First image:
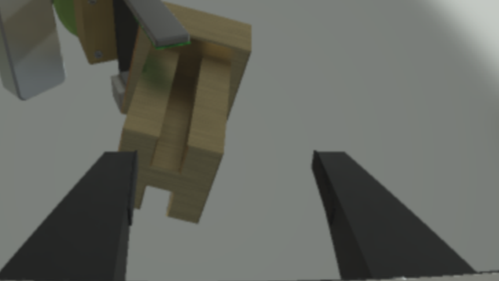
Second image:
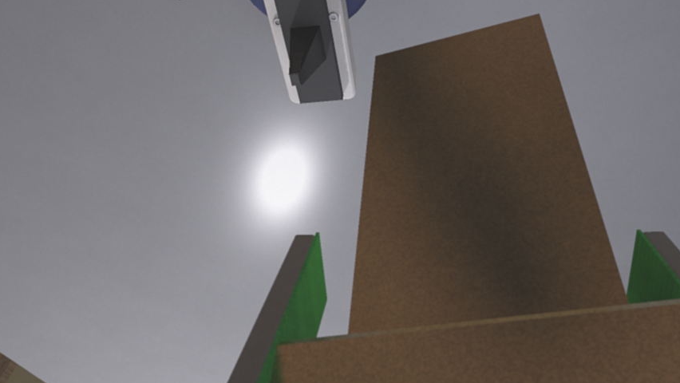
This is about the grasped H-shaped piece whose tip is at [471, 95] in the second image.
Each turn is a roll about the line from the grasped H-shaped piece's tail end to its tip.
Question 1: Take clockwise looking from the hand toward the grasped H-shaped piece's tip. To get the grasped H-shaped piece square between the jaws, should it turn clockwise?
yes
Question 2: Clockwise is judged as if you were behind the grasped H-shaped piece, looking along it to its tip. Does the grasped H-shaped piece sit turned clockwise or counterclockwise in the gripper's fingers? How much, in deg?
15 degrees counterclockwise
